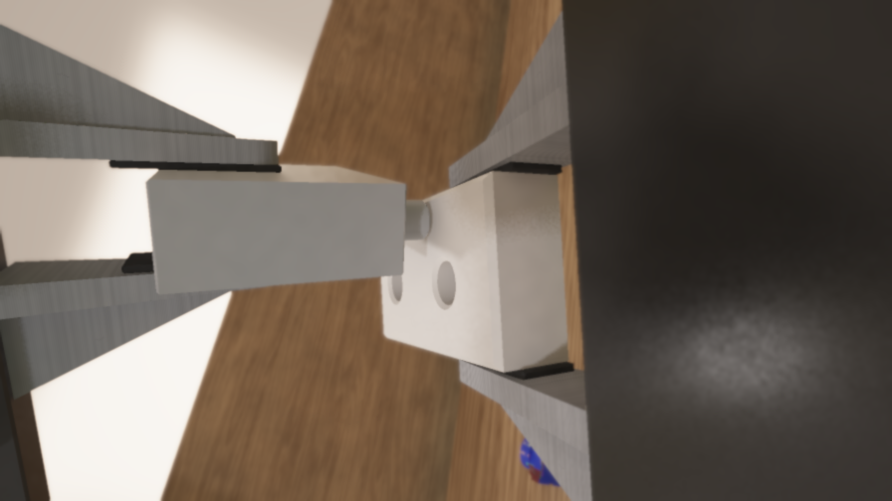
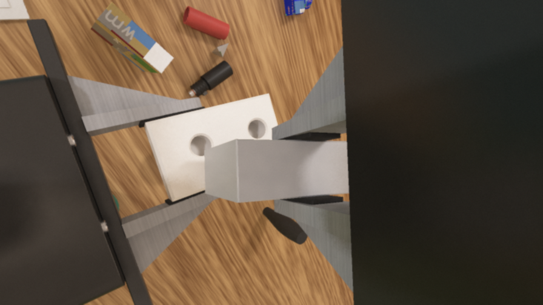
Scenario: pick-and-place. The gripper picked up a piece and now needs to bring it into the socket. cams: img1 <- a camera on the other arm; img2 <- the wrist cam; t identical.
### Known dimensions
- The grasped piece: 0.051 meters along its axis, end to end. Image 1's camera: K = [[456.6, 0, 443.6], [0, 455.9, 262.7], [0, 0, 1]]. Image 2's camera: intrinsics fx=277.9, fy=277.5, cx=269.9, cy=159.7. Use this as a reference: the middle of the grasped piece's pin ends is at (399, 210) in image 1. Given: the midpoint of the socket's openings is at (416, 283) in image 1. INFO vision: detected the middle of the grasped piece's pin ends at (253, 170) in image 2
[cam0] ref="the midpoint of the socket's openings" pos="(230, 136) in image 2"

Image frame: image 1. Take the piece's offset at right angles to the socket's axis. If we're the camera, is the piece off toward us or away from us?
away from us
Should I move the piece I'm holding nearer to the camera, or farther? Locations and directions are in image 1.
I should move it nearer.
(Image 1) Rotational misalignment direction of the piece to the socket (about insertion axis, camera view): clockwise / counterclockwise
clockwise
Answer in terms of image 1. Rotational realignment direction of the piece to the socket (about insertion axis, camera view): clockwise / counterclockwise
counterclockwise
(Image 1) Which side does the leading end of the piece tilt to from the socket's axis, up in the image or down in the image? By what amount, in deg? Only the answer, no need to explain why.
up, 1 deg
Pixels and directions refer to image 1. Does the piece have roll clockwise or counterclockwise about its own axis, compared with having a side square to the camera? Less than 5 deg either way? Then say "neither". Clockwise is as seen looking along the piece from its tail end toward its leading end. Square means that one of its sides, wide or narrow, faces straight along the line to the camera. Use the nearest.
clockwise
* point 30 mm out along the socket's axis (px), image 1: (284, 291)
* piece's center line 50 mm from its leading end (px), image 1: (165, 213)
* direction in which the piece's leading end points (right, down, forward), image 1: [0.89, -0.06, 0.45]
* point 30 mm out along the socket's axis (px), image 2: (256, 129)
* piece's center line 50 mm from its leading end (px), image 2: (312, 168)
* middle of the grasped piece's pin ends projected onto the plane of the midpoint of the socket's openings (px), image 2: (253, 170)
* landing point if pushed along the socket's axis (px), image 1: (403, 210)
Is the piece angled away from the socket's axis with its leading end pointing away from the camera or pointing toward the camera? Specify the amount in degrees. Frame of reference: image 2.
0 deg
